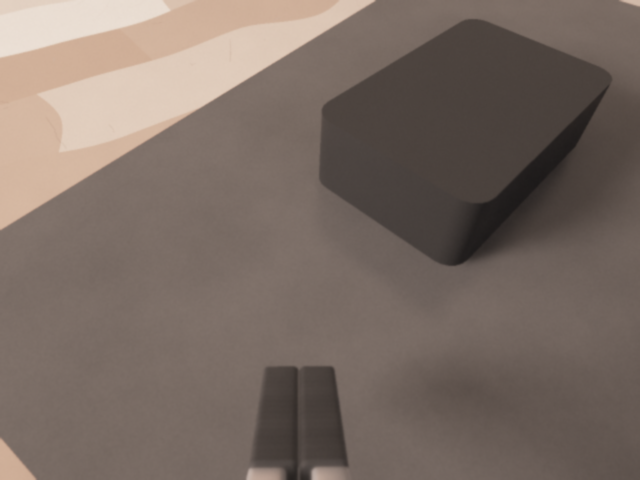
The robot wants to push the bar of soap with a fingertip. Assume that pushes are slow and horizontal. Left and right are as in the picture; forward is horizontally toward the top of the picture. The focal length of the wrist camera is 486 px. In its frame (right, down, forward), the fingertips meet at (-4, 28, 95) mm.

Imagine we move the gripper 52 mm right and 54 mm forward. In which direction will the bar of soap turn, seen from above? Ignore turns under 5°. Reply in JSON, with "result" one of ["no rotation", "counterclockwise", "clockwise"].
{"result": "counterclockwise"}

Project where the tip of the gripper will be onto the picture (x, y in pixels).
(497, 196)
